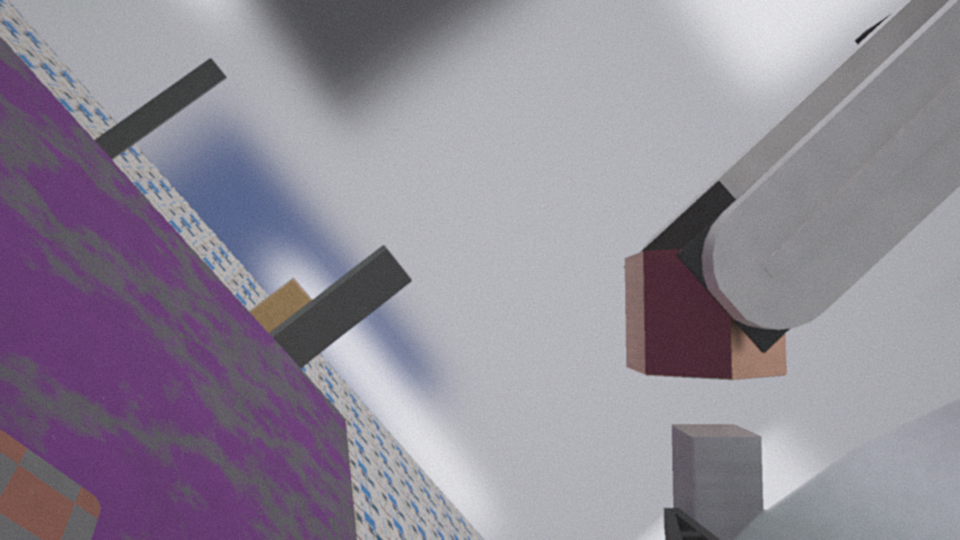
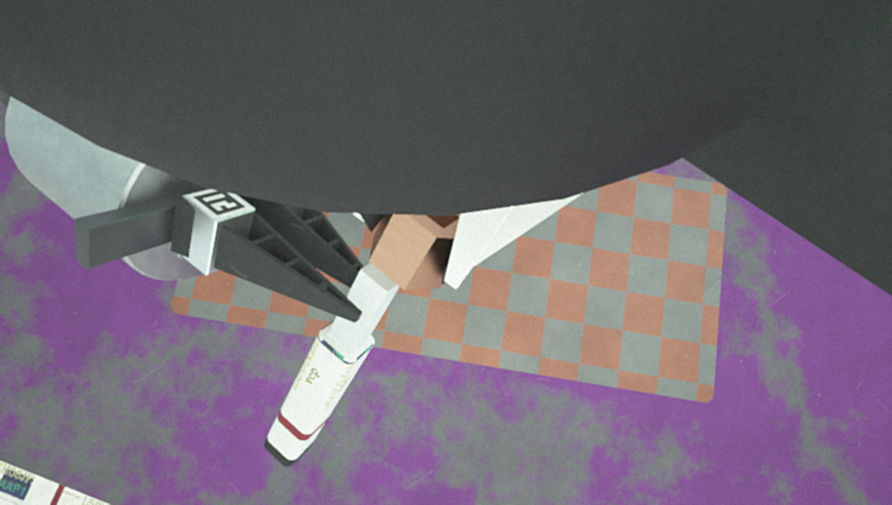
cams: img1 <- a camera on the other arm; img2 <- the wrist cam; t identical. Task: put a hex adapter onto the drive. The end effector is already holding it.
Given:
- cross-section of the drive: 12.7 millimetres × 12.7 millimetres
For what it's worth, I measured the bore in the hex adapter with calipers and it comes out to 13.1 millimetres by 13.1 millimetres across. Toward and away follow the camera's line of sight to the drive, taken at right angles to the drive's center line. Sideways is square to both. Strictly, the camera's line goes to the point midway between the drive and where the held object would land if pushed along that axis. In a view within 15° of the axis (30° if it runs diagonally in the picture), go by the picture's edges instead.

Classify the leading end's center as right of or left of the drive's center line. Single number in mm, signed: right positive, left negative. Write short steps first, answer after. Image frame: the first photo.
Leading end at [701, 371], drive at [714, 430]
Gap along the axis ≈ 10.4 mm
Pushed straight on, it lands at [702, 425]
Its miss has a component of 11.5 px left
Scale that way ≈ 5.58 px/mm
Offset = 11.5 / 5.58 = 2.1 mm
So: -2.1
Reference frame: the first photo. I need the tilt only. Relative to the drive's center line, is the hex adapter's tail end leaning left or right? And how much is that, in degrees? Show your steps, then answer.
Leading end at [701, 371]
10 mm back along its center line: [700, 320]
If it were straight, that would be at [700, 320]
The difference has a component of 0.0 px left
At about 5.37 px/mm, that's 0.0 / 5.37 = 0.0 mm
Its tail end leans asin(0.0 / 10) = 0° that way
So: 0°
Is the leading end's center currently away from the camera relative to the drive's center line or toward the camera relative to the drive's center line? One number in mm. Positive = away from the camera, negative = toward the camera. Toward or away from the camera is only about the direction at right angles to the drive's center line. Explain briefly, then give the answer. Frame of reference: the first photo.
The first photo: leading end at [701, 371], drive at [714, 430]
The second photo: leading end at [406, 261], drive at [383, 273]
Let g be the gap along the axis, d the offset away from the first photo's camera, and s the offset to the right in the first photo
s ≈ -2.1 mm
In the first photo it looks 11.0 mm out along the axis: 0.98 g + 0.18 d = 11.0
In the second photo it looks 4.9 mm across the axis (right is positive): 0.8 d - 0.6 s = 4.9
Solving: g = 10.4 mm, d = 4.6 mm
So: 4.6
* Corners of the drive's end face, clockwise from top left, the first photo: [670, 423], [734, 423], [763, 437], [692, 437]
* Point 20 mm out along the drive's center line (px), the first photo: [711, 323]
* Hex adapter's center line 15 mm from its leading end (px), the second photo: [425, 229]
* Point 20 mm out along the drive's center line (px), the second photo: [406, 233]
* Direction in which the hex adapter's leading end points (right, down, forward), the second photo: [-0.47, 0.72, 0.52]
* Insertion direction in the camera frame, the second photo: [-0.47, 0.72, 0.52]
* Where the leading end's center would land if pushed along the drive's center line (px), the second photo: [394, 282]
